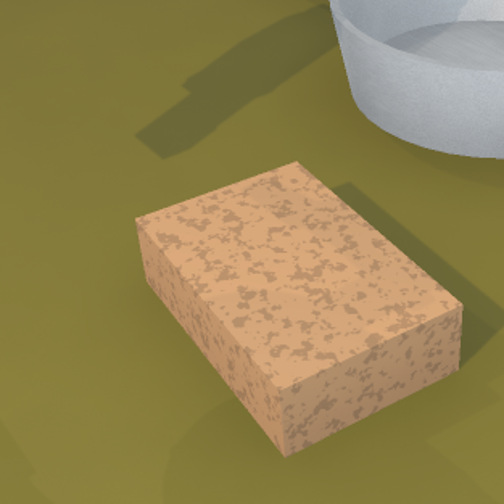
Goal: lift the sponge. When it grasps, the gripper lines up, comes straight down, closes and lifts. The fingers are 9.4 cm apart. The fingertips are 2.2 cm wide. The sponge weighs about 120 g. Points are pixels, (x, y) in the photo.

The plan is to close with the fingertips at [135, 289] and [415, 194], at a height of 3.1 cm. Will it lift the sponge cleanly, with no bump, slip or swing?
No
